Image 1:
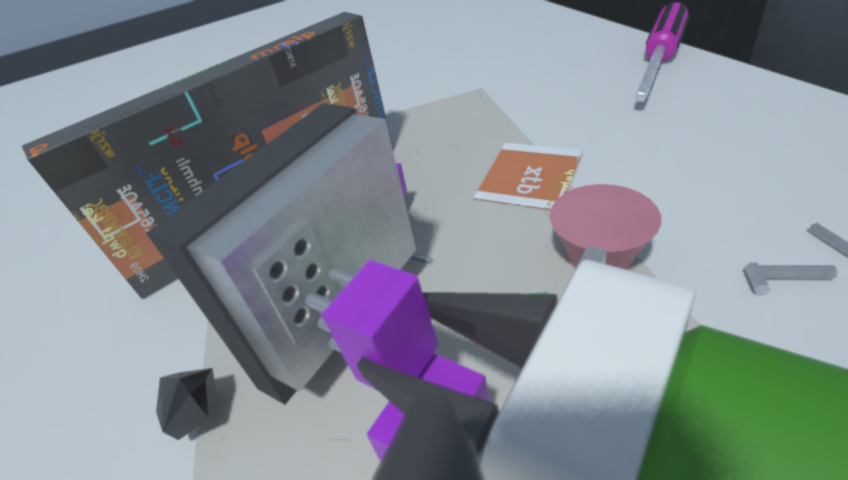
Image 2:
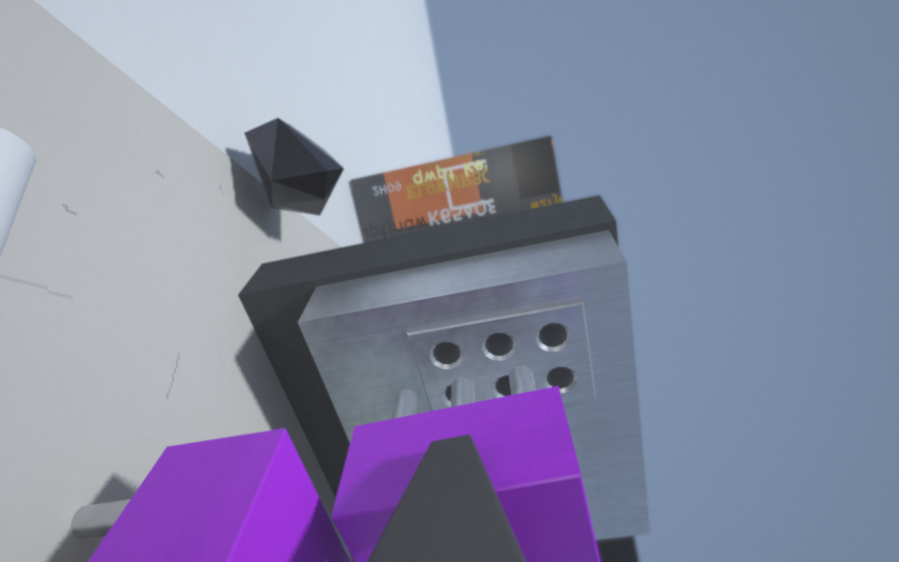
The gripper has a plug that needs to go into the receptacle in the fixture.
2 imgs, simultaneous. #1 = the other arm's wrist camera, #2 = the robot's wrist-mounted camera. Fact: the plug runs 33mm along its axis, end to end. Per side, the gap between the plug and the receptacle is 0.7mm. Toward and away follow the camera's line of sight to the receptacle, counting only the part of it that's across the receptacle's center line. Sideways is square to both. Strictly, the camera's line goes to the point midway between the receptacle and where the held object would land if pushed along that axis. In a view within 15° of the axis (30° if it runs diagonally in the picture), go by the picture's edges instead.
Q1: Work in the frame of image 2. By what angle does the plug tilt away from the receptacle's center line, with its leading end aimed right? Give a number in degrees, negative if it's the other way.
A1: -1

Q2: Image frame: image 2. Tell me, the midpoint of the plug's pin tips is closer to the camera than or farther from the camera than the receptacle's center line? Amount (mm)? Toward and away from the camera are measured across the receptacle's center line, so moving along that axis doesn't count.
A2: 1 mm farther

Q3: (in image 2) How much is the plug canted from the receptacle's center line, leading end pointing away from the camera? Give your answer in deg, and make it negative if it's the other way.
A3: +2

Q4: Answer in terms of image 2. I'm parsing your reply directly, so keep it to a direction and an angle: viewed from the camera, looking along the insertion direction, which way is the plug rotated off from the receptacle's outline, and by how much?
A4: counterclockwise 2°
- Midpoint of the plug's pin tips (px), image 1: (333, 308)
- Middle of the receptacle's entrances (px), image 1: (302, 283)
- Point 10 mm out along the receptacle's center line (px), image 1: (322, 291)
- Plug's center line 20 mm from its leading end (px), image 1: (377, 327)
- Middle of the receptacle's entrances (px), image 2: (504, 367)
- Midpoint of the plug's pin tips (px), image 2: (470, 409)
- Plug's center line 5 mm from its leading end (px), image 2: (470, 426)
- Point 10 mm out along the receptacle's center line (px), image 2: (506, 397)
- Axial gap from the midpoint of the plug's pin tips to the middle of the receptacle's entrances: 12 mm
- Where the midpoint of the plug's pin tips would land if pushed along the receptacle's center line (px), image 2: (470, 372)
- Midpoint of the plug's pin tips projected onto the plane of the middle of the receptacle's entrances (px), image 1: (308, 298)

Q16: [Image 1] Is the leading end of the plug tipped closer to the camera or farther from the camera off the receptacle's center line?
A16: Farther

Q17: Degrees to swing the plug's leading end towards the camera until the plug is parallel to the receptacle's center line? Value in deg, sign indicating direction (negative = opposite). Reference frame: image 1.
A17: +2

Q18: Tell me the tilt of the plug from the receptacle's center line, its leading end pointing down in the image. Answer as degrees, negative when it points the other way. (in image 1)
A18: -1

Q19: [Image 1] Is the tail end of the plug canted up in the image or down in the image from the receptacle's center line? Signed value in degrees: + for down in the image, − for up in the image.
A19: +1
